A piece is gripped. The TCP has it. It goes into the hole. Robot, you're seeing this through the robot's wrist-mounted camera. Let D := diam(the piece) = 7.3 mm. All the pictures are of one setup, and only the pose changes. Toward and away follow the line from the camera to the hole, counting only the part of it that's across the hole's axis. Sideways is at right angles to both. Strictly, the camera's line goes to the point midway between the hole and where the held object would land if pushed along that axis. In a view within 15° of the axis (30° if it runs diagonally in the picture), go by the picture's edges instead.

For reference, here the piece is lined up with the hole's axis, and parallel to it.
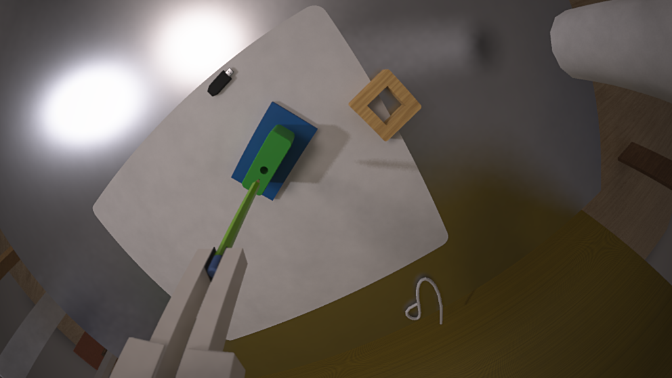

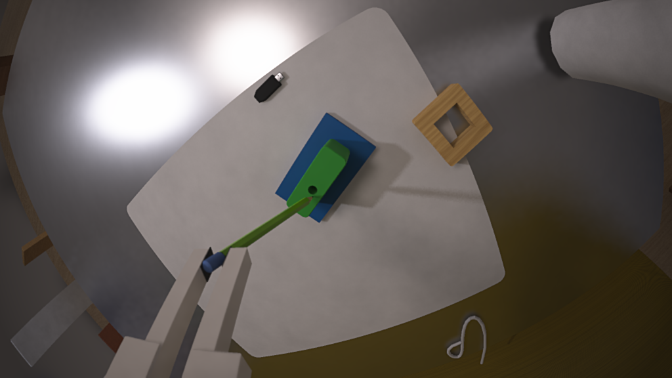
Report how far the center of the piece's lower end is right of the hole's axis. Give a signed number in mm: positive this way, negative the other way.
3.2
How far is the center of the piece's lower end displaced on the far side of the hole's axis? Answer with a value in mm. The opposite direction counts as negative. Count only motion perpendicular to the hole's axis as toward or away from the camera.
5.2
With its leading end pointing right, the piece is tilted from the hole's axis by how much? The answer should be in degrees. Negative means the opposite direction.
14
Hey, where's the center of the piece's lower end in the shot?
x=313, y=196
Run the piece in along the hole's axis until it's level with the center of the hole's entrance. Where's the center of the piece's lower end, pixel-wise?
x=313, y=196
